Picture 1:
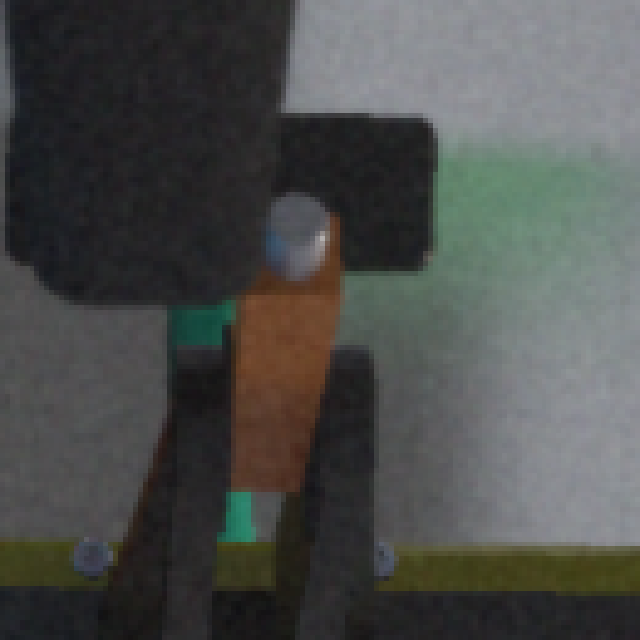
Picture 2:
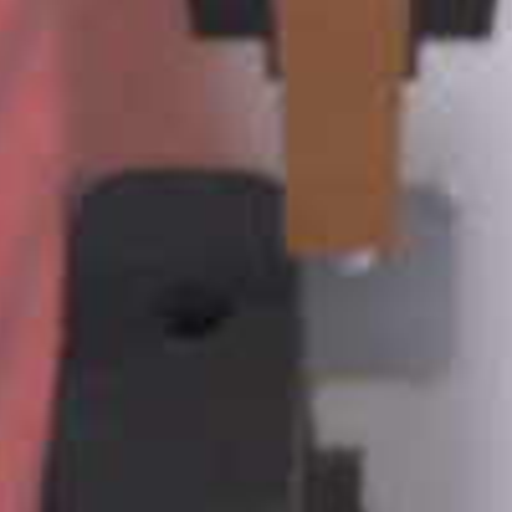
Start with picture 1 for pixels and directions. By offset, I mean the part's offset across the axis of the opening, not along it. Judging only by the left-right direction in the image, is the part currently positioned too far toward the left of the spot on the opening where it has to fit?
No

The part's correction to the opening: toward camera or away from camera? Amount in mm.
Away from camera, 2.4 mm.
